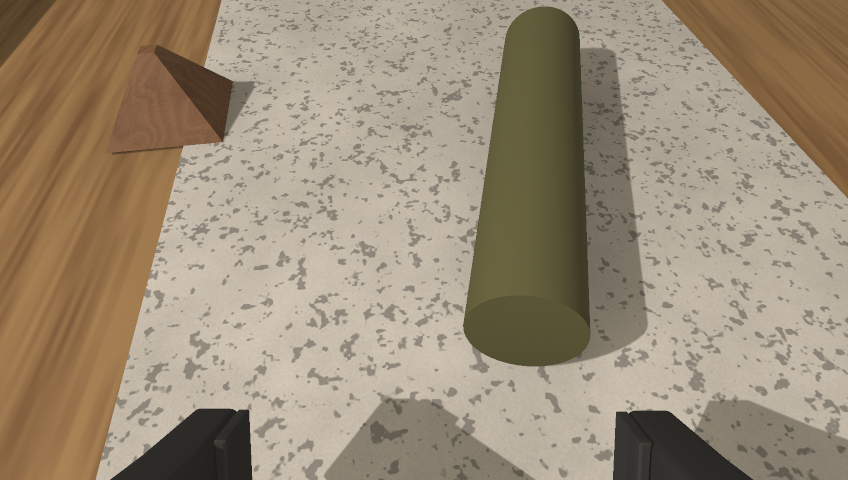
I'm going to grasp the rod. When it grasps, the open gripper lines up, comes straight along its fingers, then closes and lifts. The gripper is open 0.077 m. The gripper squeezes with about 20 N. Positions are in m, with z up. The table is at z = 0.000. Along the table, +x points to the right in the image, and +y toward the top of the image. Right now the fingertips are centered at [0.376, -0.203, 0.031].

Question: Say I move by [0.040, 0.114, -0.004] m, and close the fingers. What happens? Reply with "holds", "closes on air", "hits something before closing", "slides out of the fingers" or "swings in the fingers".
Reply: holds

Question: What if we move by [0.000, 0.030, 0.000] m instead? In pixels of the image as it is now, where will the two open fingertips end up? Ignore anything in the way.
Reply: [277, 334] and [585, 335]
